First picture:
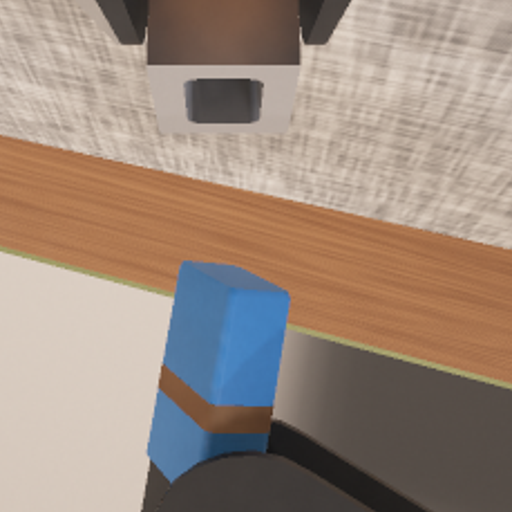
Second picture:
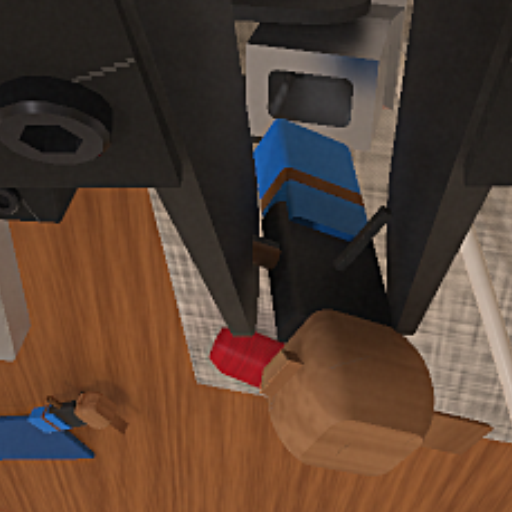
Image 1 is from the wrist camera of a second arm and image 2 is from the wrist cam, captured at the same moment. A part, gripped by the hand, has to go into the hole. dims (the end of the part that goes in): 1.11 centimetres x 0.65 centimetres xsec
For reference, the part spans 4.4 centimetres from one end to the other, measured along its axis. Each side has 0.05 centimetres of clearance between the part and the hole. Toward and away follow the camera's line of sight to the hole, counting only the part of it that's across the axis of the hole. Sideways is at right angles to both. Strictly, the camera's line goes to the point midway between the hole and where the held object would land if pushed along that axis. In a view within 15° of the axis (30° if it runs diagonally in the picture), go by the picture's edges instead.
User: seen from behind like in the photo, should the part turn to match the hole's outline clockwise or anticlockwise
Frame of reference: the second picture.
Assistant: anticlockwise
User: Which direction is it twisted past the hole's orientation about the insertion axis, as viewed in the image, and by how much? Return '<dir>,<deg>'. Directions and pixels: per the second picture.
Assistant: clockwise,29
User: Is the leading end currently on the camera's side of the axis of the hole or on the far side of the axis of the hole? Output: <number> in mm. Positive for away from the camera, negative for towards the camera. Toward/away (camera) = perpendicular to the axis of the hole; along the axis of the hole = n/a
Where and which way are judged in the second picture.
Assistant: -2
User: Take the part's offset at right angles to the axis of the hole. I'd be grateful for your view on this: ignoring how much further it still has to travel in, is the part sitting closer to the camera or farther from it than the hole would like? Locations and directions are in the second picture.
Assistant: closer
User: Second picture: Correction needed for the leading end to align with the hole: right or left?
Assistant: Left
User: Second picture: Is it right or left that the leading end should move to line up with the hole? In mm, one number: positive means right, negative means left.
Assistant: -2
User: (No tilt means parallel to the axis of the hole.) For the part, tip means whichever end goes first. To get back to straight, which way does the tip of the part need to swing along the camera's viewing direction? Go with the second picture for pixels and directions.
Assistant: Away from the camera
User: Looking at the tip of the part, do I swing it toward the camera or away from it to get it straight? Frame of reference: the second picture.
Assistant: Away
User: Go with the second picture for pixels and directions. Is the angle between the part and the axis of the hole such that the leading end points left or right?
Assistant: Left
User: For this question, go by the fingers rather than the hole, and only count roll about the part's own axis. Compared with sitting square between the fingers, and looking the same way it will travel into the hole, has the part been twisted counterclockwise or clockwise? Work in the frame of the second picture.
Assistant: clockwise
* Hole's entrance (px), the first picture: (223, 102)
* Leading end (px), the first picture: (233, 275)
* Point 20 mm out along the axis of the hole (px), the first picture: (223, 318)
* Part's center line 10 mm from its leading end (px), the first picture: (214, 389)
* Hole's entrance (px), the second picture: (309, 99)
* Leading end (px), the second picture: (301, 149)
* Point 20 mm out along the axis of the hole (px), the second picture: (278, 168)
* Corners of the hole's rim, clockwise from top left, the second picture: (268, 68), (354, 79), (349, 128), (267, 117)
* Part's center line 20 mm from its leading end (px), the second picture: (324, 265)
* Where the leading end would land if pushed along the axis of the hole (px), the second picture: (324, 94)
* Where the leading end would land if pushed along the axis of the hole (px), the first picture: (232, 109)
